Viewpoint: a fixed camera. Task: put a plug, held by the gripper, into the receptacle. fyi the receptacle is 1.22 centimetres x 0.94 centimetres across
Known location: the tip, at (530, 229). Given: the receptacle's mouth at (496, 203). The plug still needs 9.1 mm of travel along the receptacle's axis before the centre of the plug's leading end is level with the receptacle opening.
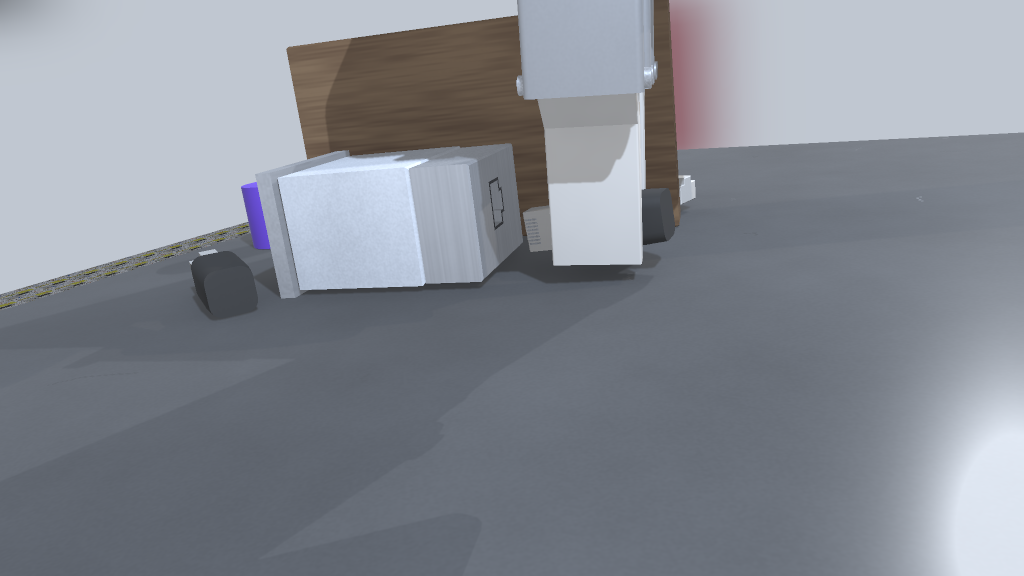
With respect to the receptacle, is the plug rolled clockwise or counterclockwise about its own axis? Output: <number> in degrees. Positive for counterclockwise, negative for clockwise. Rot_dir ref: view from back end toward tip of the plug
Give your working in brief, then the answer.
Across its tip, its midline runs from (526, 210) to (533, 249)
Matched to the receptacle, that would run from (526, 210) to (533, 249)
So it's rolled about 0°
Answer: 0
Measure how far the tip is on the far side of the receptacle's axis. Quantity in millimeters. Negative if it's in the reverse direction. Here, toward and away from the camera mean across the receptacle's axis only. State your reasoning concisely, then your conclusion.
Tip at (530, 229), receptacle at (496, 203)
Gap along the axis ≈ 9.1 mm
Pushed straight in, it lands at (500, 231)
Its miss has a component of 2.5 px to the far side
Scale that way ≈ 1.05 px/mm
Offset = 2.5 / 1.05 = 2.4 mm
Answer: +2.4
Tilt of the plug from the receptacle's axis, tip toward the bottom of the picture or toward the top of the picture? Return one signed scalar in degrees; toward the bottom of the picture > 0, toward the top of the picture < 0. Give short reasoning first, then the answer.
Tip at (530, 229)
30 mm back along its center line: (630, 218)
If it were straight, that would be at (634, 224)
The difference has a component of 6.2 px toward the top of the picture
At about 3.65 px/mm, that's 6.2 / 3.65 = 1.7 mm
Its back end leans asin(1.7 / 30) = 3° that way, so its tip points toward the bottom of the picture
Answer: +3
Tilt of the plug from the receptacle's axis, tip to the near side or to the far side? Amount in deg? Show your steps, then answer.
If it were straight, the plug would be seen about 74° from end-on
It's seen about 66° from end-on
Its back end leans 74 - 66 = 8° to the near side, so its tip points to the far side
Answer: Far side, 8°
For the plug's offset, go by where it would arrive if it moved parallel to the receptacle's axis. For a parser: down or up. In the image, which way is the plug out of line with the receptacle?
down
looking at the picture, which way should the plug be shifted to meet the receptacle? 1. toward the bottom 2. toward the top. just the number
2
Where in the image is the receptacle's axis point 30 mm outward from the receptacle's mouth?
(599, 196)
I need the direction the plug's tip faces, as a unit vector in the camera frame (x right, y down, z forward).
[-0.90, 0.07, 0.43]
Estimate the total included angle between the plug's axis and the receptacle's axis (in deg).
9°
